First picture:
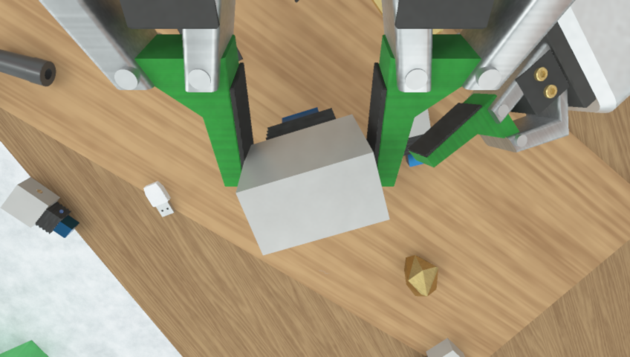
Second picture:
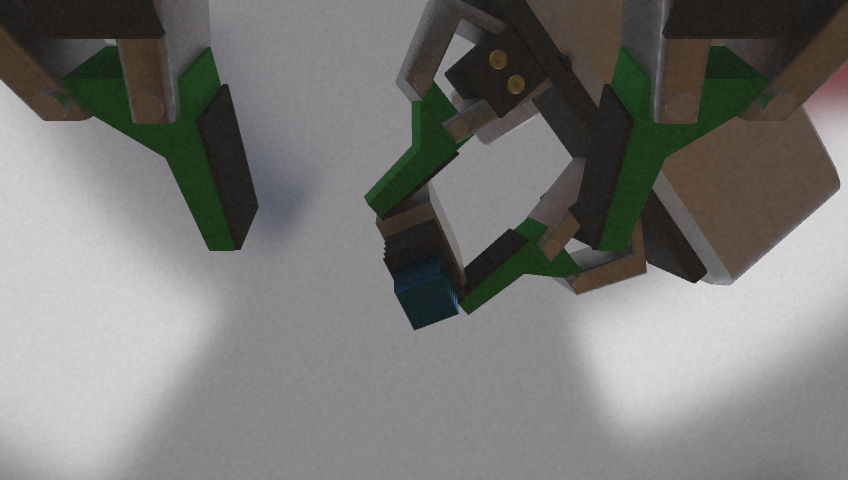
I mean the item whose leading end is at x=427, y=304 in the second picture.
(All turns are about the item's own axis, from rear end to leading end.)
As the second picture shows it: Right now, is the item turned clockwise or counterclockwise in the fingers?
clockwise
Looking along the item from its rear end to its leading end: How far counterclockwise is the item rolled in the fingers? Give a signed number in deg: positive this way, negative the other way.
16
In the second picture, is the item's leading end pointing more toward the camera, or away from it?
toward
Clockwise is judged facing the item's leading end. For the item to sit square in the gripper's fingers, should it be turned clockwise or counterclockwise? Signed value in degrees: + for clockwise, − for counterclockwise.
-16
